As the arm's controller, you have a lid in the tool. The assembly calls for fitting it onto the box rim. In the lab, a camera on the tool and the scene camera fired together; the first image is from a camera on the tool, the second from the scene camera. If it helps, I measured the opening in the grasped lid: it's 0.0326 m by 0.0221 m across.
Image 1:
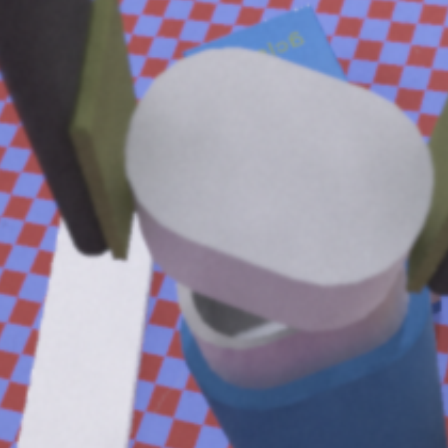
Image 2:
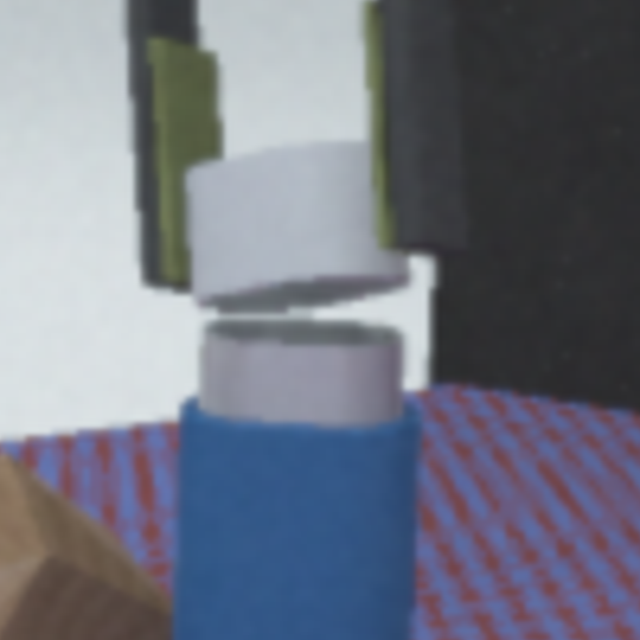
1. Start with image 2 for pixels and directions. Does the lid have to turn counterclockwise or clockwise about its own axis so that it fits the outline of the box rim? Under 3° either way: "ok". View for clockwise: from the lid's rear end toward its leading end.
Counterclockwise
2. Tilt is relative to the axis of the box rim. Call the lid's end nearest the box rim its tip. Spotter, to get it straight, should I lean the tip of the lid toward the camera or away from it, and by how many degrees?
Away from the camera, 19°
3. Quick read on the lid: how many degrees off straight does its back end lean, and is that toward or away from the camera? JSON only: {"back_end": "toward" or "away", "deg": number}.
{"back_end": "away", "deg": 19}
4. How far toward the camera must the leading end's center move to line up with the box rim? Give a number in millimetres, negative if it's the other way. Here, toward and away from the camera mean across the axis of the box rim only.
-3
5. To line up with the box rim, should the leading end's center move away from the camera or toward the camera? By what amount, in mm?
3 mm away
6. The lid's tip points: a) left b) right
b
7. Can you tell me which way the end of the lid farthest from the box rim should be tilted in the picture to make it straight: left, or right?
Right
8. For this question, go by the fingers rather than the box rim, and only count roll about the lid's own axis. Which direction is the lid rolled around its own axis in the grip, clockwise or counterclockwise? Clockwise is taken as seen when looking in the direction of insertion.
Clockwise
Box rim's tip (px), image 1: [287, 266]
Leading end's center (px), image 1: [272, 224]
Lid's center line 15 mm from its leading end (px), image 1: [277, 180]
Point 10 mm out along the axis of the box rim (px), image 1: [273, 224]
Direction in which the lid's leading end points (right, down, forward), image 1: [-0.02, 0.29, 0.96]
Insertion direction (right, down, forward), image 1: [0.20, 0.52, 0.83]
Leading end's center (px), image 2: [302, 295]
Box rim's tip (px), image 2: [303, 331]
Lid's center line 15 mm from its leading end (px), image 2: [296, 197]
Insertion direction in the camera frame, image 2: [-0.04, 0.98, 0.21]
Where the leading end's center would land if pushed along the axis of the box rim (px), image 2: [301, 335]
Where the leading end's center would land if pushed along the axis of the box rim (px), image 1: [280, 250]
